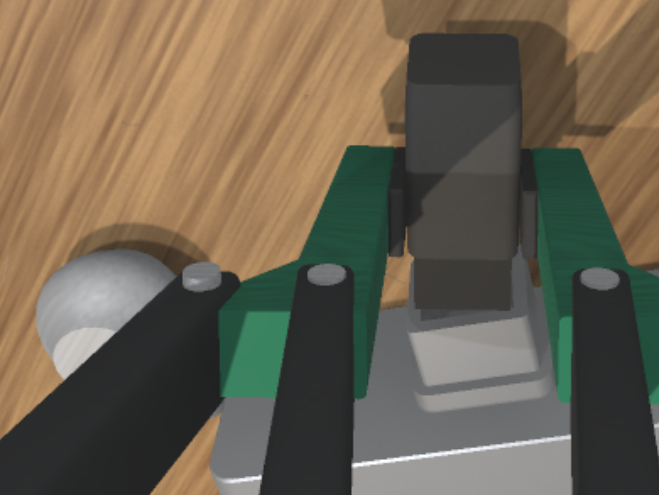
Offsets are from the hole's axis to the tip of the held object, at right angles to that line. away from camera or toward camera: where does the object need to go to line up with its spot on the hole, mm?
away from camera, 3.5 mm
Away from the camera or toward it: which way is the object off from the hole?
toward
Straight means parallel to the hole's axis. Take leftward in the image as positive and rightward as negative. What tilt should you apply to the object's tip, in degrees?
-12°
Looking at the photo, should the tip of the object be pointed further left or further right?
It should be pointed further right.
